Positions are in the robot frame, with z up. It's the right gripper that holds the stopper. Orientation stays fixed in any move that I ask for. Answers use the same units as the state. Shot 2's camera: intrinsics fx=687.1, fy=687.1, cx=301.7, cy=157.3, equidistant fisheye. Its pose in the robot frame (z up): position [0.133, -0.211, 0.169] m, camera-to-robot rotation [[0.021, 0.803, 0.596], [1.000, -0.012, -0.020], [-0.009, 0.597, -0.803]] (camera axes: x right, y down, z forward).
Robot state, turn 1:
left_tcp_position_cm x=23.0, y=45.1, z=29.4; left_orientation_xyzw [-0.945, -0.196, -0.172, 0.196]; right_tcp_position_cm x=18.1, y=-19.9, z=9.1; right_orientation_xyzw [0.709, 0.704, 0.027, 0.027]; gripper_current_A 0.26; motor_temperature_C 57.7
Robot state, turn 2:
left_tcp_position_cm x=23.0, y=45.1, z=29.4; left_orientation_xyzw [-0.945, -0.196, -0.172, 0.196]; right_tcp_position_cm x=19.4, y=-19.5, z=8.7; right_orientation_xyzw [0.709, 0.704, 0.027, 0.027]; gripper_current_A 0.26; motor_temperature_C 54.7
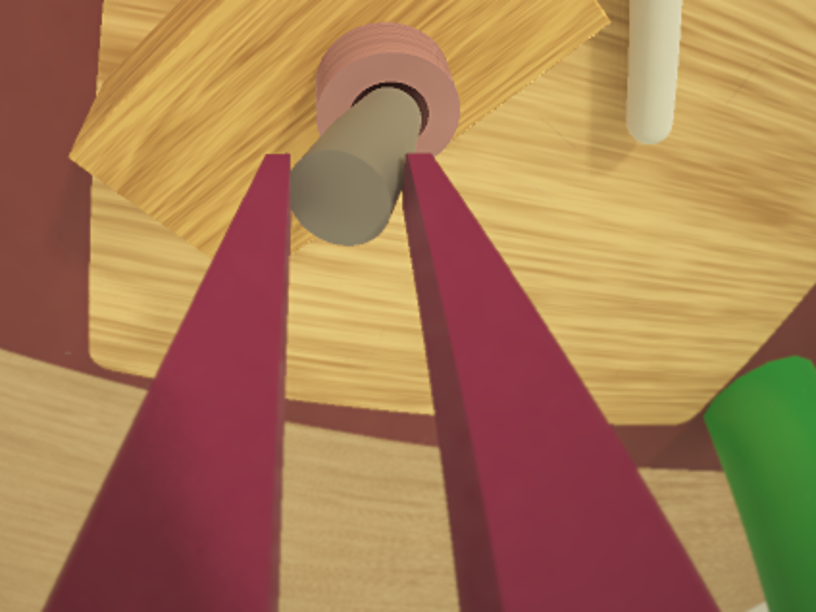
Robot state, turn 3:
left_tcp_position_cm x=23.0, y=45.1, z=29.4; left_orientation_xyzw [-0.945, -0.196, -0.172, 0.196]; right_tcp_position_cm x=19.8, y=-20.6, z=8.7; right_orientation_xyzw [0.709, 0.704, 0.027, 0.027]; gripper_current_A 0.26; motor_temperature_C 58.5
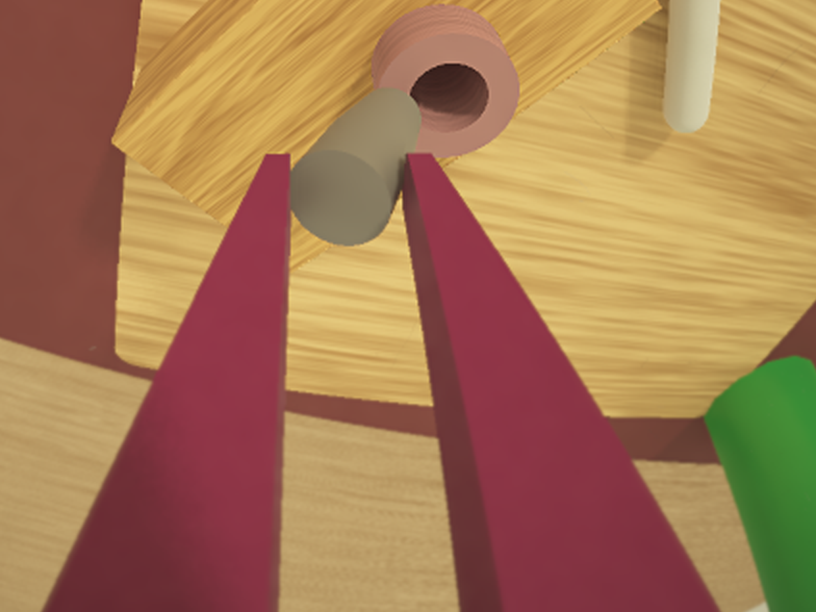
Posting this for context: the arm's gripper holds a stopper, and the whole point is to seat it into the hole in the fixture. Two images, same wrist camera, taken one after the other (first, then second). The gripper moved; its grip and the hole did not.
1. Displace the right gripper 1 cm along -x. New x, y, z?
x=18.8, y=-20.6, z=8.7
